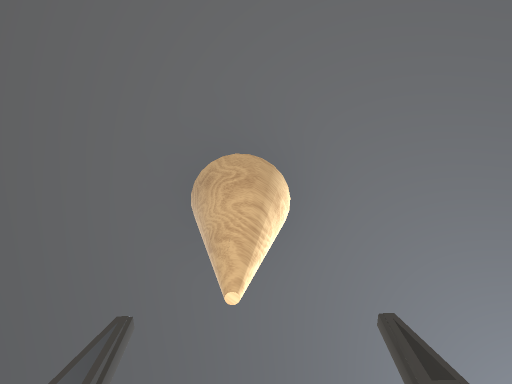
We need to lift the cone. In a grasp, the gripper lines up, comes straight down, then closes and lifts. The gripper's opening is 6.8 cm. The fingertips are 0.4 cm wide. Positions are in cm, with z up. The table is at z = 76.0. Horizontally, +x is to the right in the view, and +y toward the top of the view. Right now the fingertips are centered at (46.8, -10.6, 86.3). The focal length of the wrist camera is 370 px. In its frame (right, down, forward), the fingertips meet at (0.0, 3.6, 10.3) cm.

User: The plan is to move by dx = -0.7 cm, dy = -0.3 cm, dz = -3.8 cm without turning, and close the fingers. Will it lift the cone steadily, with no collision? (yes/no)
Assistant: yes

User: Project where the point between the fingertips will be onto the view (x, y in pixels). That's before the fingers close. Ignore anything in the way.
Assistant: (237, 260)

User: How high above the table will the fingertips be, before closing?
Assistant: 6.4 cm
